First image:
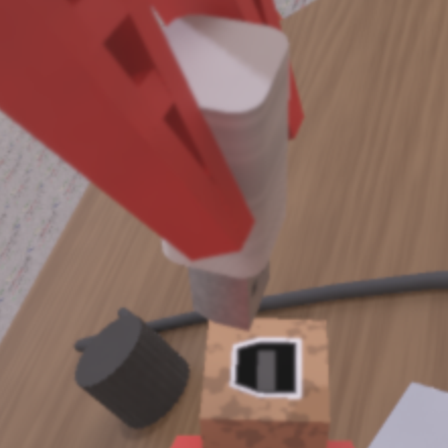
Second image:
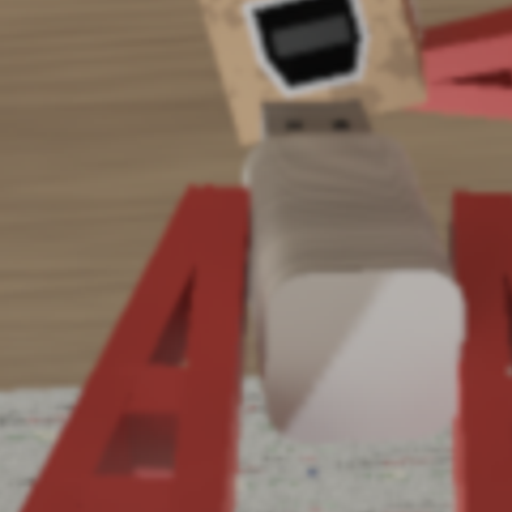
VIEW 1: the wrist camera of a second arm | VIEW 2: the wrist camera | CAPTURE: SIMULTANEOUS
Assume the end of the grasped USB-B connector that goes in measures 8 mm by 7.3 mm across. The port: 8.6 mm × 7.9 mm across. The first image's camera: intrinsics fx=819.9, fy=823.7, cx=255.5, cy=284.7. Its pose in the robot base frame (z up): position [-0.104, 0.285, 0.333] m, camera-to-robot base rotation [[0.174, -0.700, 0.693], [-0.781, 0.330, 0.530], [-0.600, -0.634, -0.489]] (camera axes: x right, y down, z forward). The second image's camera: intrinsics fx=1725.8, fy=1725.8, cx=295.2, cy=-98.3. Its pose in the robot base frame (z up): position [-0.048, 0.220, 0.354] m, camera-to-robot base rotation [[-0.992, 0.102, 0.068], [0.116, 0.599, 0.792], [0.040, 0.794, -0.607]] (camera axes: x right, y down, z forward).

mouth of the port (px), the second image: (311, 39)
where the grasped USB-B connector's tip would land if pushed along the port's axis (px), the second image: (314, 90)
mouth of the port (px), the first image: (266, 366)
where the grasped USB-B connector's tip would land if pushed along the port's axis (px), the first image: (231, 360)
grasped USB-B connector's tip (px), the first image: (230, 298)
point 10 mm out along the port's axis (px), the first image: (267, 313)
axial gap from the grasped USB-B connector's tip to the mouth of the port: 11.3 mm

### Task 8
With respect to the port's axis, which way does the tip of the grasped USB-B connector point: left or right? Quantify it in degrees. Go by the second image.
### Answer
7.2° left

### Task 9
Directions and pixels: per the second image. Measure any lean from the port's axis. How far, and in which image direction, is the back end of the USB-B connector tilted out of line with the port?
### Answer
7.2° to the right

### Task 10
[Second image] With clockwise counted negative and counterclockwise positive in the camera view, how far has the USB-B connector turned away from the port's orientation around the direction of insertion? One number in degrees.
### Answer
-15.4°

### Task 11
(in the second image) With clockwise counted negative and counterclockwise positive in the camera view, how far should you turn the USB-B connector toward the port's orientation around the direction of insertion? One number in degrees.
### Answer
+15.4°
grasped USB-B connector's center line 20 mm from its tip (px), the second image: (337, 253)

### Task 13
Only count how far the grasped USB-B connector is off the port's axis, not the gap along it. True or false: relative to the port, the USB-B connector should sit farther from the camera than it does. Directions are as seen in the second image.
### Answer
False

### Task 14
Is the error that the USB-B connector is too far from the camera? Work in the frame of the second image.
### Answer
Yes

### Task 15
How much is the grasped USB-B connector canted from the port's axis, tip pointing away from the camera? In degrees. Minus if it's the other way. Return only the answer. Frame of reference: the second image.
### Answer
+1.2

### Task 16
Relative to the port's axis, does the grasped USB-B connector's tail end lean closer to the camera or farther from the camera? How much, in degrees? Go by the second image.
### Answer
1.2° closer
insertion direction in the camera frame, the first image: [-0.01, 0.70, 0.71]
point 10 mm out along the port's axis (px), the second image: (307, 81)
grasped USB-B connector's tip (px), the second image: (309, 142)
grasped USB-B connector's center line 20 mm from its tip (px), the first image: (222, 178)

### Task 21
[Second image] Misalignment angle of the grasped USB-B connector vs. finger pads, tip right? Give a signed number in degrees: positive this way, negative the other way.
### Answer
-7.2

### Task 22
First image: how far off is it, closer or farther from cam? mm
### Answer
farther, 1.1 mm

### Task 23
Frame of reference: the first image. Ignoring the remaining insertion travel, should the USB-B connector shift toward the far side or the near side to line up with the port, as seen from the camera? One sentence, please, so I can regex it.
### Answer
It should shift toward the near side.
